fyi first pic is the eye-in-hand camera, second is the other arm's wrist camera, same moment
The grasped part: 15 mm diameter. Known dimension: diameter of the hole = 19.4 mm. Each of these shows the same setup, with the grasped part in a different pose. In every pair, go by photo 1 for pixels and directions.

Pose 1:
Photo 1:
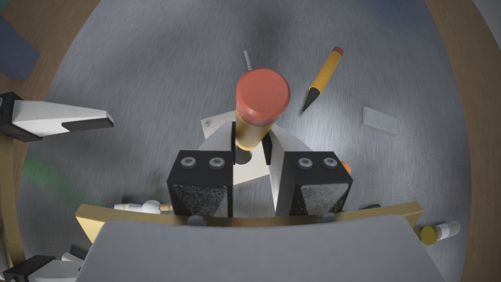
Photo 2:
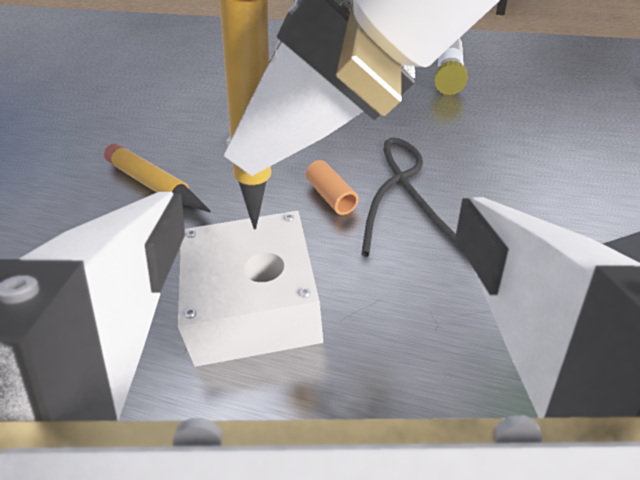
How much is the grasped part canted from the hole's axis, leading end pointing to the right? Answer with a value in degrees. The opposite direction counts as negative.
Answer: -0.1
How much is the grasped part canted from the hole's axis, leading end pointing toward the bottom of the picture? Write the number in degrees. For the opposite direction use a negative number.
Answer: -6.7
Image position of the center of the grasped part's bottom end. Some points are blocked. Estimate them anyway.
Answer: (245, 145)
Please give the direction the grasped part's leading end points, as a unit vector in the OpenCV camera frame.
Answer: [-0.06, 0.15, 0.99]

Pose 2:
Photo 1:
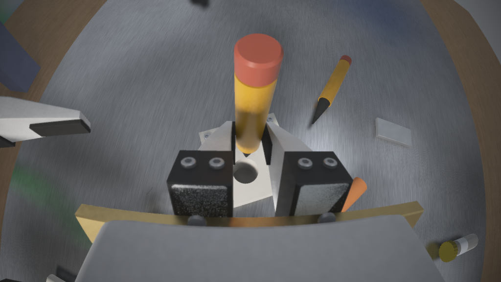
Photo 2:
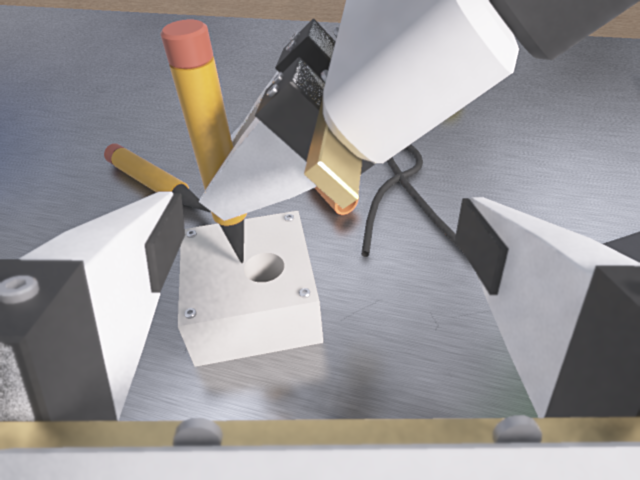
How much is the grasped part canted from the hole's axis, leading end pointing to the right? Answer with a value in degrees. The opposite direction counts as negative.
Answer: 0.7
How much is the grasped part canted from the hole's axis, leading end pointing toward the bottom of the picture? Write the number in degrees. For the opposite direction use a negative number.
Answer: 0.1
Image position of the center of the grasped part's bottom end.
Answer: (246, 156)
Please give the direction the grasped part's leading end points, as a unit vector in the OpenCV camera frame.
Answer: [-0.04, 0.36, 0.93]

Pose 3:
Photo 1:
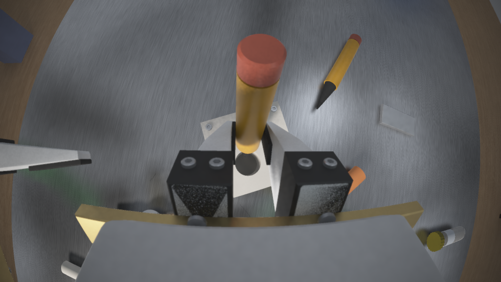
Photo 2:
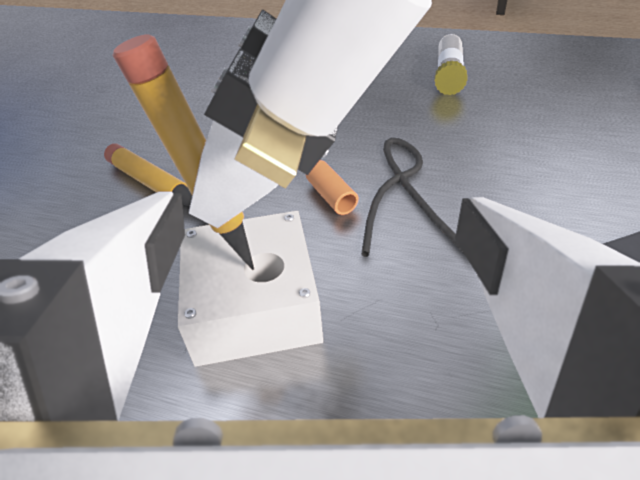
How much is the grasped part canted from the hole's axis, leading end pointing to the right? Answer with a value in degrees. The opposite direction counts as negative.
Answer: 0.2
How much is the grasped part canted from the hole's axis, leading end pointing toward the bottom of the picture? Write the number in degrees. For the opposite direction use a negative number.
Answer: 12.5
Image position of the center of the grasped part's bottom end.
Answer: (245, 156)
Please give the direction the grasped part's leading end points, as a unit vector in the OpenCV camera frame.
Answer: [-0.05, 0.35, 0.93]
